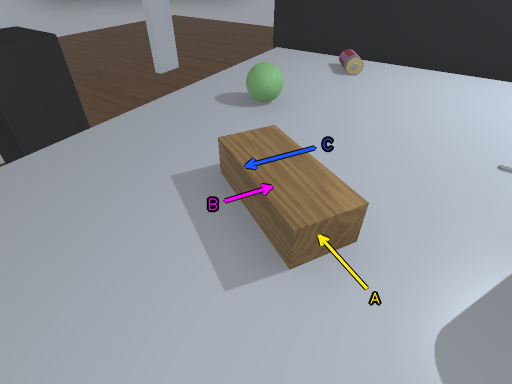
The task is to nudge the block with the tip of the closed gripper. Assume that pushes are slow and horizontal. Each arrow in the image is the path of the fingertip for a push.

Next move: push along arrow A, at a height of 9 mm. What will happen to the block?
It slides along with almost no turn.
